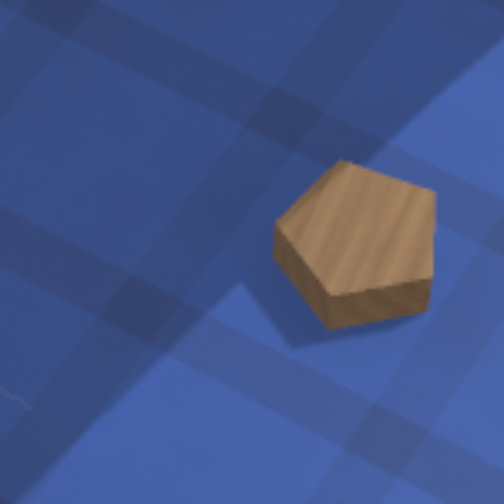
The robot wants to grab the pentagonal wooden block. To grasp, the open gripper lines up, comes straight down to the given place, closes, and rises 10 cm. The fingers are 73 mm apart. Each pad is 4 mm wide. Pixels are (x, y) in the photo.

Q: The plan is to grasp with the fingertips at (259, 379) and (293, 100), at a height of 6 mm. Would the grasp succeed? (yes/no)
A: no
